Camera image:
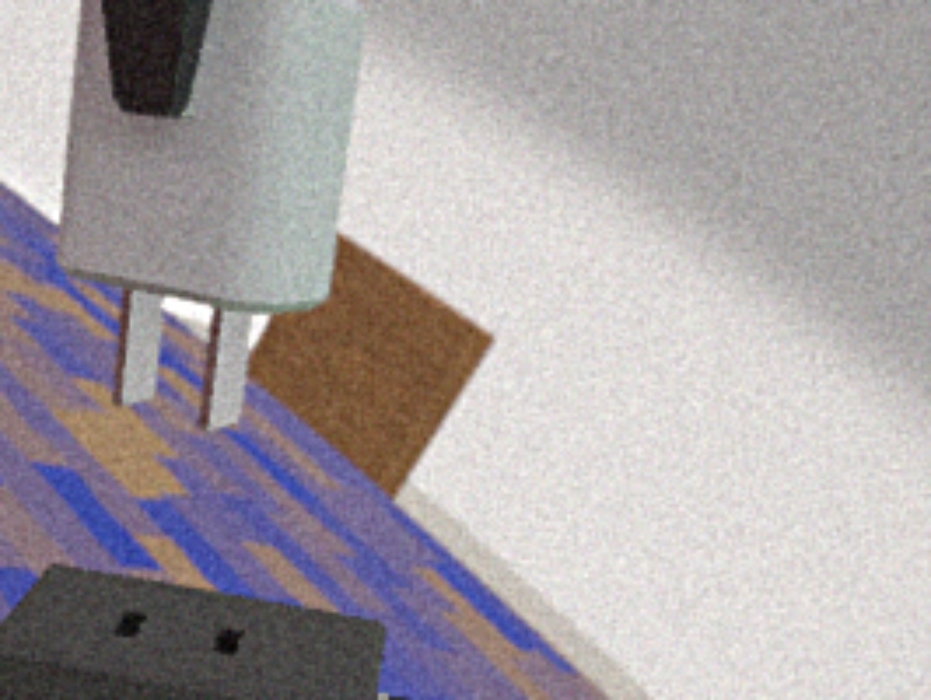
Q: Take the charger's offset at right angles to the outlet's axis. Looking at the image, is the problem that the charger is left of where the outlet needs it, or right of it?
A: It's left of it.

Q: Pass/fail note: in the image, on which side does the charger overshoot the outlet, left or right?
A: Left

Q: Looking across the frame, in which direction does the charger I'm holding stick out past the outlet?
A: To the left.
